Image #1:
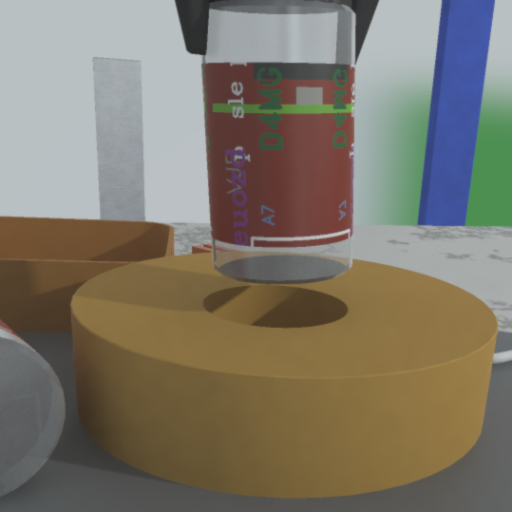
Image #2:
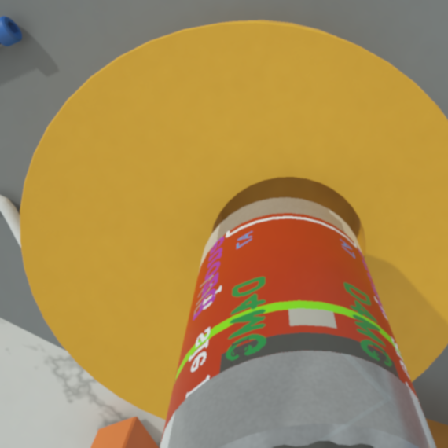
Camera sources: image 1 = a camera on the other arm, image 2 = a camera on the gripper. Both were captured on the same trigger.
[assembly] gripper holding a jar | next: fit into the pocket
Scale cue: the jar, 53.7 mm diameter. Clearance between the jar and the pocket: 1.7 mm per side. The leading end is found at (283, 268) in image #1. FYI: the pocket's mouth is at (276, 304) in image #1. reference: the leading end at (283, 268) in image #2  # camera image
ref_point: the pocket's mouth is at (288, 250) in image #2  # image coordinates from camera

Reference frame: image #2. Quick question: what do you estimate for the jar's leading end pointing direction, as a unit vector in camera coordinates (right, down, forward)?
[-0.13, -0.41, 0.90]

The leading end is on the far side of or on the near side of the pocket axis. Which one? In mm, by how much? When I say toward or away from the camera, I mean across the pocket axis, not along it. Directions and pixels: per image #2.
Near side, 0.8 mm

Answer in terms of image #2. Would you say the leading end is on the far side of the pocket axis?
No

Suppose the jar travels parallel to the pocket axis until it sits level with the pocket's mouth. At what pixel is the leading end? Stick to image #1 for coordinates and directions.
(281, 304)

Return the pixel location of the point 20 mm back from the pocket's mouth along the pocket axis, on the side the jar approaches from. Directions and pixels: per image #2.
(289, 278)

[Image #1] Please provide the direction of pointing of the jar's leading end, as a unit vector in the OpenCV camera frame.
[-0.01, 0.93, 0.36]

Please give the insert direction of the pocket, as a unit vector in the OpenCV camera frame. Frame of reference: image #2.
[-0.08, -0.38, 0.92]

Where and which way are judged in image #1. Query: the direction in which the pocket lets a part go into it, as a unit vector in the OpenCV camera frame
[-0.07, 0.93, 0.36]

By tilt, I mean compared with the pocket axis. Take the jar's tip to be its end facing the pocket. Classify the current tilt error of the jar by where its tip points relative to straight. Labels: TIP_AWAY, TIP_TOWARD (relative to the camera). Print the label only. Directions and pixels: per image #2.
TIP_TOWARD

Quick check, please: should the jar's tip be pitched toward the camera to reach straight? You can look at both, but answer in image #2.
No

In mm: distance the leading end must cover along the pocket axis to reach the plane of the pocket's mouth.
14.7 mm

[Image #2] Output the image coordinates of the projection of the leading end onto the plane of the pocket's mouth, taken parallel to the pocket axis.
(283, 249)

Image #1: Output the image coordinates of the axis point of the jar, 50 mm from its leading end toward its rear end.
(280, 133)

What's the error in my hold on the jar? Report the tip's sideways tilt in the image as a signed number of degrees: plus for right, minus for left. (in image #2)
-3°

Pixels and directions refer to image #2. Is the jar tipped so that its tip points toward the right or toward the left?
Its tip points toward the left.
